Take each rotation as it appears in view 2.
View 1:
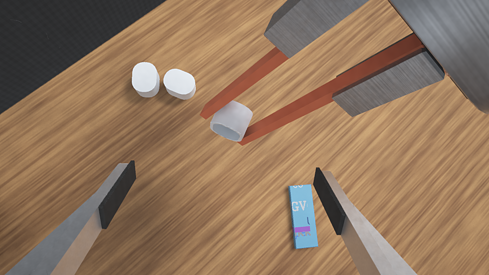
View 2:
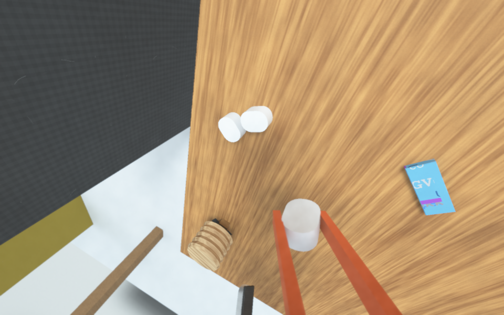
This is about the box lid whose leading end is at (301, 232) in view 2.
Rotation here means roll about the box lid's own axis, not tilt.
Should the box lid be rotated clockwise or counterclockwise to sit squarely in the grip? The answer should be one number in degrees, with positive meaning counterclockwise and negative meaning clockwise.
+21
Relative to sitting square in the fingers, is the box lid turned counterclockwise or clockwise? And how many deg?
Clockwise, 21°
